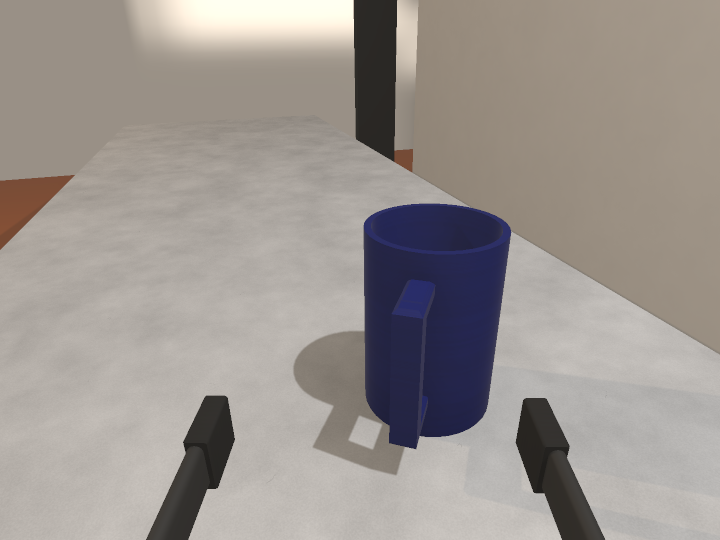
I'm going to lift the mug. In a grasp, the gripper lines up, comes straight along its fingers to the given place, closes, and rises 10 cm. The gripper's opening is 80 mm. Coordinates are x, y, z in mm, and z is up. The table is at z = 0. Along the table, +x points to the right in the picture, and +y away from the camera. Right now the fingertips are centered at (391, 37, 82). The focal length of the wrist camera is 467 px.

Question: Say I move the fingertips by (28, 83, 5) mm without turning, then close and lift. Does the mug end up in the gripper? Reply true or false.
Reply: true

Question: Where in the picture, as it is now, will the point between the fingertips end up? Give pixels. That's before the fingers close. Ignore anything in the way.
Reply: (432, 272)

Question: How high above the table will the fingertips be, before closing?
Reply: 87 mm
